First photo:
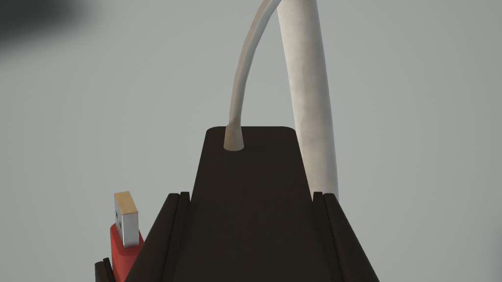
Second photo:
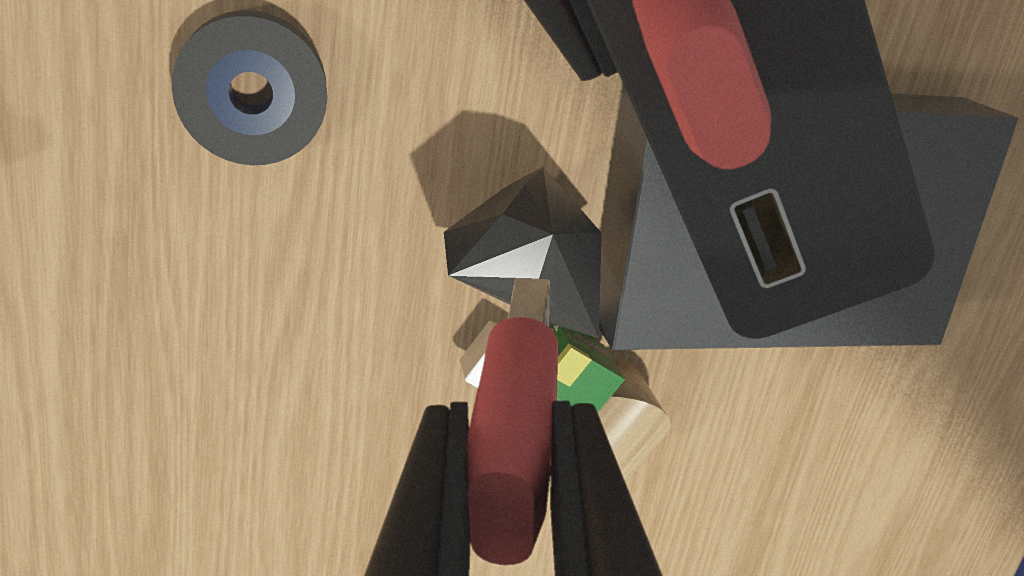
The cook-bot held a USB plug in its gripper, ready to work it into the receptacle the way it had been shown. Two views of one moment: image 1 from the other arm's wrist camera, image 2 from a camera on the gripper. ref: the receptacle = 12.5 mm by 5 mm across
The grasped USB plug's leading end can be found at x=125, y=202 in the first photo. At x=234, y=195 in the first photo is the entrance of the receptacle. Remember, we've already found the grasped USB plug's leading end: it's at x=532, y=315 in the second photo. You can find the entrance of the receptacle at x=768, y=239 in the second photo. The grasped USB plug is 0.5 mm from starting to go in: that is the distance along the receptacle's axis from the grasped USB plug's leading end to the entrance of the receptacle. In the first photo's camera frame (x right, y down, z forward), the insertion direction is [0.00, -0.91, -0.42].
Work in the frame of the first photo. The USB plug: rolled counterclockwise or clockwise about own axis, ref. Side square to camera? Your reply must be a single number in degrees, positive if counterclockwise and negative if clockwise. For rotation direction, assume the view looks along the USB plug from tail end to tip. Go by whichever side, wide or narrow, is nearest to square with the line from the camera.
-10
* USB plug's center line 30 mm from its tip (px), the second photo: x=506, y=483

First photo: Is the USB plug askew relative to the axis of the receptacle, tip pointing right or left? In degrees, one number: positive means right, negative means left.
5

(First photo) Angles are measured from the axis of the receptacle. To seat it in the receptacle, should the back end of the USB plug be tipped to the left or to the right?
right
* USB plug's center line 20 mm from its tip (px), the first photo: x=128, y=257
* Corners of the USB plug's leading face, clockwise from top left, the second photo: x=515, y=276, x=550, y=278, x=548, y=352, x=515, y=350

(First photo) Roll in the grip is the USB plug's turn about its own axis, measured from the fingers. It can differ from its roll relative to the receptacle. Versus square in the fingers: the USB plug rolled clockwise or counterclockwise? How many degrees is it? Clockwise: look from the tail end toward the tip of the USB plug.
0°
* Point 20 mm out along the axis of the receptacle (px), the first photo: x=235, y=250
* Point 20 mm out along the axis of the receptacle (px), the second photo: x=808, y=332
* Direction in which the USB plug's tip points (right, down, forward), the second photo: [0.11, -0.56, 0.82]
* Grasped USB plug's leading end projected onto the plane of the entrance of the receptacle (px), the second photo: x=532, y=313

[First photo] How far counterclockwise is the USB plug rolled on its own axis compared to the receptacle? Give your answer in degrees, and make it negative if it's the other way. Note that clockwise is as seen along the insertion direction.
-26

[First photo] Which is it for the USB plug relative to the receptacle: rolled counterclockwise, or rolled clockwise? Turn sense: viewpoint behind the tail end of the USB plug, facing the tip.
Clockwise
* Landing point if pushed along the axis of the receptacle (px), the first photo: x=125, y=200

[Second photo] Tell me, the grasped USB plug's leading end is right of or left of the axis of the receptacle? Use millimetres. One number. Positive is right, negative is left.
-31
